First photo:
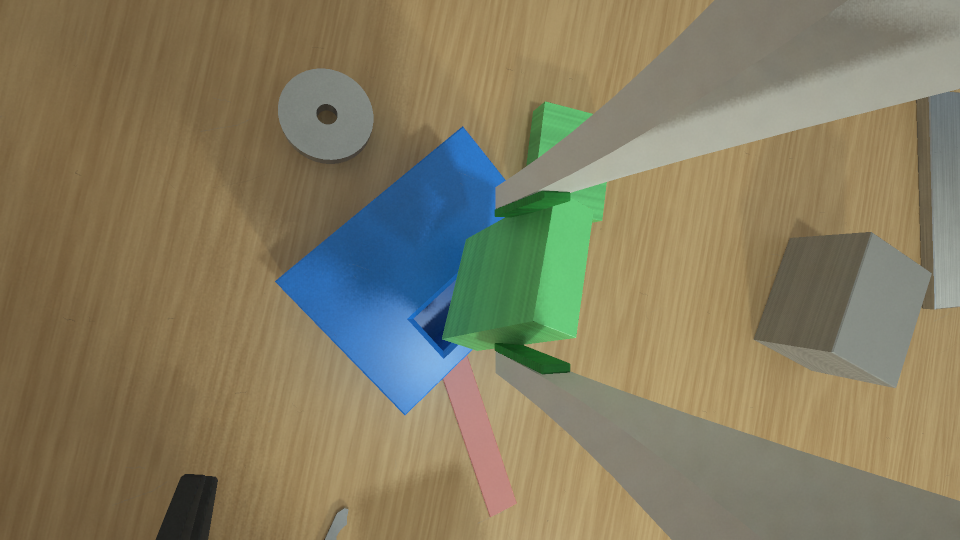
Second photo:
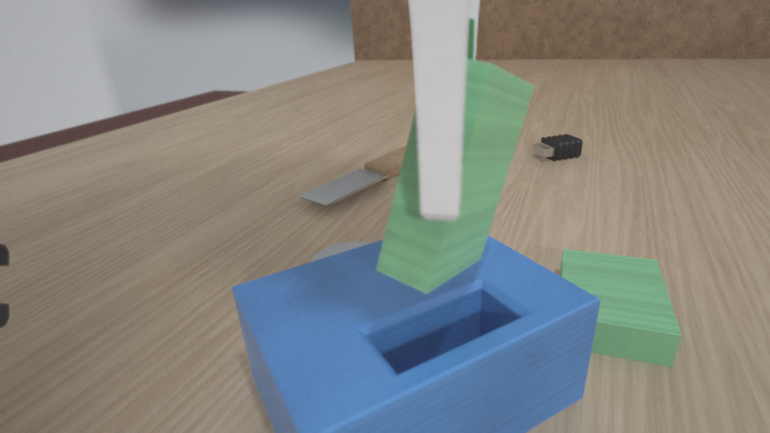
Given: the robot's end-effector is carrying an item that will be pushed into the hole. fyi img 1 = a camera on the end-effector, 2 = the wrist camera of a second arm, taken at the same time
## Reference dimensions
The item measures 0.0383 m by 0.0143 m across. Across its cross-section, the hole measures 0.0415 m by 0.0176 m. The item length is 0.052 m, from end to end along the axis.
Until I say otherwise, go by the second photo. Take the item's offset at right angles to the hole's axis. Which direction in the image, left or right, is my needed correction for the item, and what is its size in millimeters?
Right, 3 mm
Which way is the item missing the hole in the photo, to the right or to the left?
It's missing it to the left.
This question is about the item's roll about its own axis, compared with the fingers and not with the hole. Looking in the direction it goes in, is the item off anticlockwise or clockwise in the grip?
clockwise
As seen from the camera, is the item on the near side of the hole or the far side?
far
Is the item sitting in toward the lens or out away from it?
out
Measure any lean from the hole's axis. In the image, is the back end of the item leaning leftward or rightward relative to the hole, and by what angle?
Rightward, 15°
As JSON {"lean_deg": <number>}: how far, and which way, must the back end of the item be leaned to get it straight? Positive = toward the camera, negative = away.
{"lean_deg": 11}
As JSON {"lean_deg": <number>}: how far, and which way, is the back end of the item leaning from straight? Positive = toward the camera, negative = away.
{"lean_deg": -11}
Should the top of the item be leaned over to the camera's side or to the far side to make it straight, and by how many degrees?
To the camera's side, 11 degrees.
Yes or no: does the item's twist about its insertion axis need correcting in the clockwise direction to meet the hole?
Yes
